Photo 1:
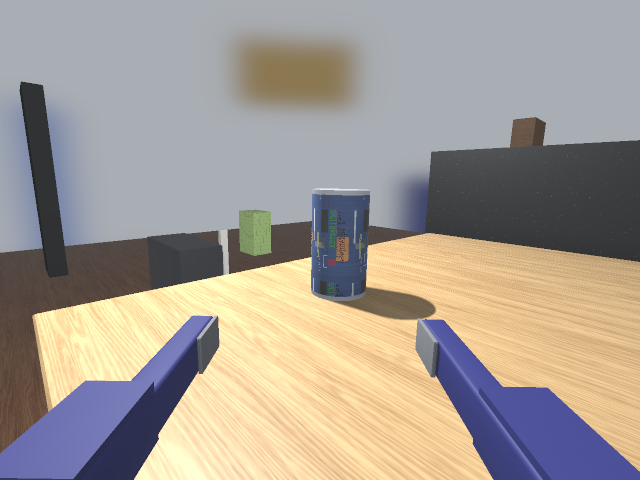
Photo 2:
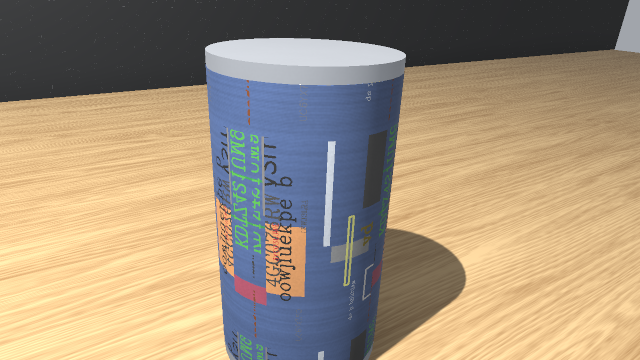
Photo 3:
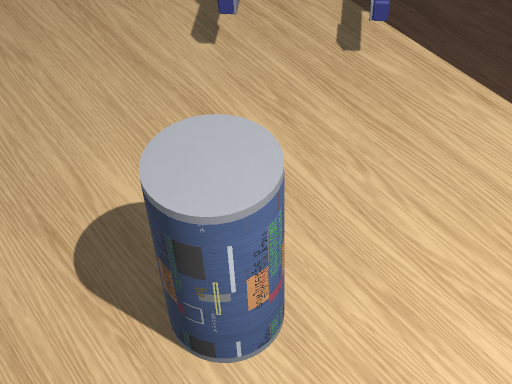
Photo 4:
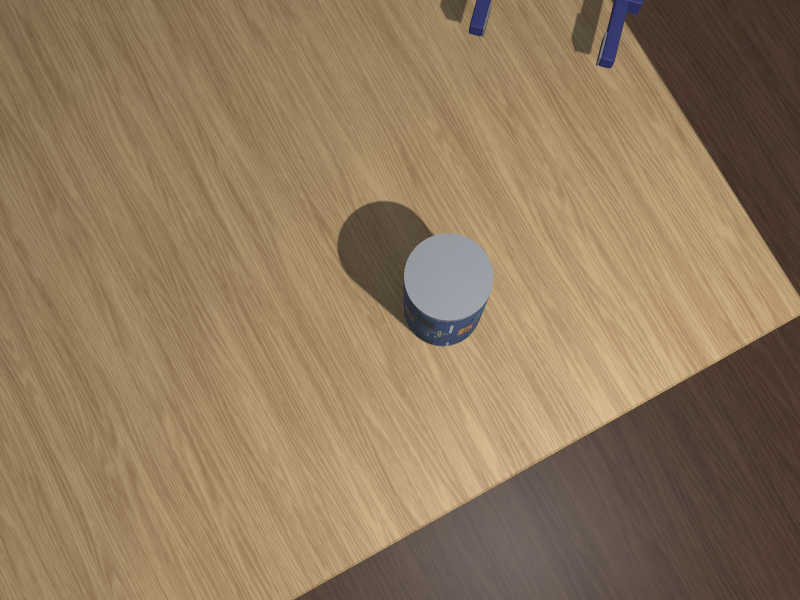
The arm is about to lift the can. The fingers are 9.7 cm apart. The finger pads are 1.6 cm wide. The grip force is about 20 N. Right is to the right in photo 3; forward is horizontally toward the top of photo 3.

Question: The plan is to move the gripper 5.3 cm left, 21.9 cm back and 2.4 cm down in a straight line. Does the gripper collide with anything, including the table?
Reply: No.
